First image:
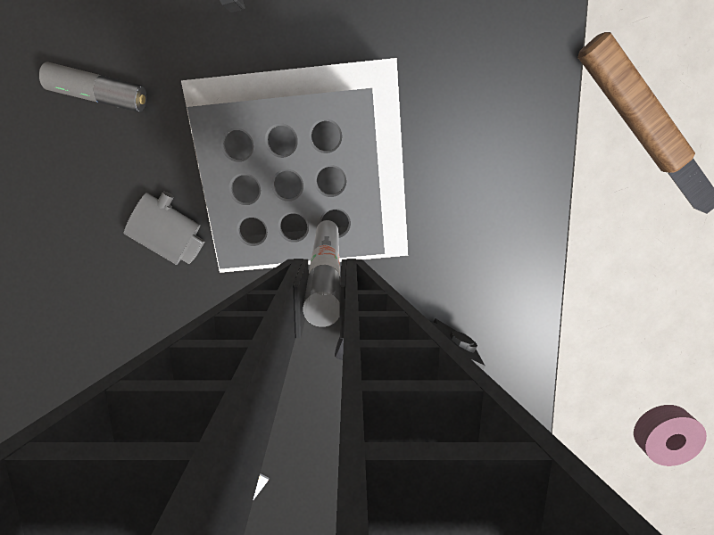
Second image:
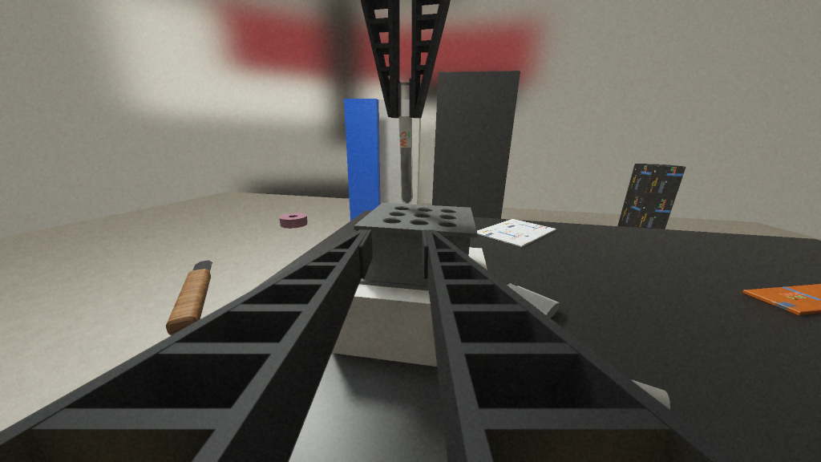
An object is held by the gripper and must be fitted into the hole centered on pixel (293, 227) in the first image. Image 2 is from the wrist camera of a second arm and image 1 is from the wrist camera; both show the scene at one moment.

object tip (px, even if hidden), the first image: (327, 228)
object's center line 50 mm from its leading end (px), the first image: (324, 267)
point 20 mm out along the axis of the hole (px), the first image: (286, 239)
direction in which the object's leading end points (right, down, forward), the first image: [-0.04, -0.31, 0.95]
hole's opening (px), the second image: (425, 209)
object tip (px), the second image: (406, 203)
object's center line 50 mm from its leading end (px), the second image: (405, 133)
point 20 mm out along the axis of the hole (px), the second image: (426, 182)
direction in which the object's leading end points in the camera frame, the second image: [0.01, 0.95, 0.31]
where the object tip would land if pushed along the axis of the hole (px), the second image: (406, 208)
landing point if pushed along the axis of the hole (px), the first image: (327, 227)

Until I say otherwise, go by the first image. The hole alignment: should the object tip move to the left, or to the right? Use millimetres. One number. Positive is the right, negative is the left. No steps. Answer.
-14.4

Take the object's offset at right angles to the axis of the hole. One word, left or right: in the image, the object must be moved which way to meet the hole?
left

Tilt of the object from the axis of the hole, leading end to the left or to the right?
left

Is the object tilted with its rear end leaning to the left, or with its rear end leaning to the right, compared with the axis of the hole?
right

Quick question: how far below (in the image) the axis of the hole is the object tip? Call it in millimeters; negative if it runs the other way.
-0.1

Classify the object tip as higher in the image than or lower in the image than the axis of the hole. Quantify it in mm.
higher, 0.1 mm

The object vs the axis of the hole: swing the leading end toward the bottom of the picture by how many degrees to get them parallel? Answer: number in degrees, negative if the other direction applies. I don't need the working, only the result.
0

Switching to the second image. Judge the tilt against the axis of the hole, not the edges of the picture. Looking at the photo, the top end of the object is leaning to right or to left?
left
